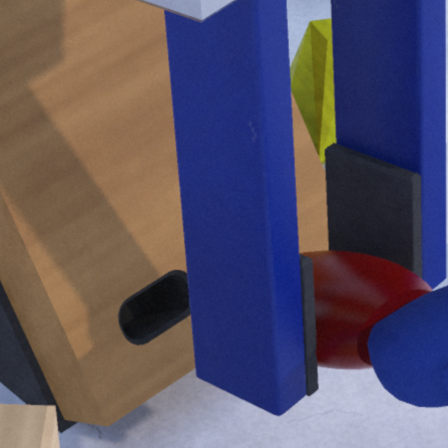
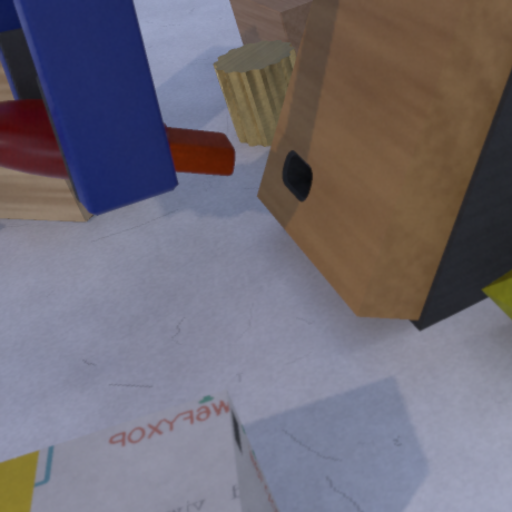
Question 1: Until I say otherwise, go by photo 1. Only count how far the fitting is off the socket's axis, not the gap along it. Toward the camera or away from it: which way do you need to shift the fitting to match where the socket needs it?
Toward
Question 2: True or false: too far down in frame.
False
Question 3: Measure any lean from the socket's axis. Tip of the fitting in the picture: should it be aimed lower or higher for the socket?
lower
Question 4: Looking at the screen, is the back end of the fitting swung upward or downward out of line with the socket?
downward
